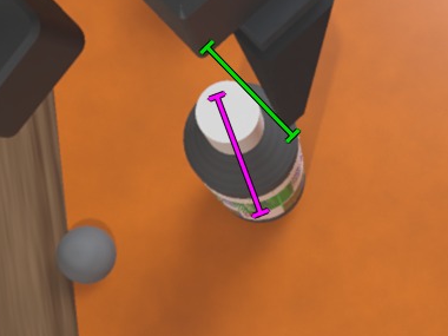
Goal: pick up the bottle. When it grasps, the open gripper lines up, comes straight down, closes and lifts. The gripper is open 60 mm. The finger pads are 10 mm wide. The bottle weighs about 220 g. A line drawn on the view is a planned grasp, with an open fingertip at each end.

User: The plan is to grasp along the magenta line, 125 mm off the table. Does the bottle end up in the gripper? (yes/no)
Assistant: yes
